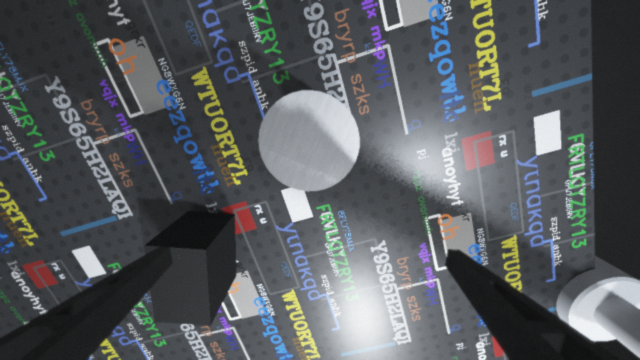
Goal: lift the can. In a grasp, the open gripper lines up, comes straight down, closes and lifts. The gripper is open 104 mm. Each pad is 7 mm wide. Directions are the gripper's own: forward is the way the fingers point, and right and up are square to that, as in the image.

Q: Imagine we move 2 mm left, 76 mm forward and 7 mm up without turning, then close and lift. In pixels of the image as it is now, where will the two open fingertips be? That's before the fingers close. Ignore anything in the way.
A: (231, 180) and (391, 181)

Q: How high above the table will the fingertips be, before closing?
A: 109 mm

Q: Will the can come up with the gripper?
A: No

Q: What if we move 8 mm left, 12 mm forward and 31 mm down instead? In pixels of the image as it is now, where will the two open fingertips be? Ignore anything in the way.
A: (179, 299) and (407, 302)

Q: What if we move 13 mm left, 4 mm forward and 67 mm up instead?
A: (105, 67) and (427, 65)

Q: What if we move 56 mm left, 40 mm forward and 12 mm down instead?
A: (115, 232) and (305, 233)
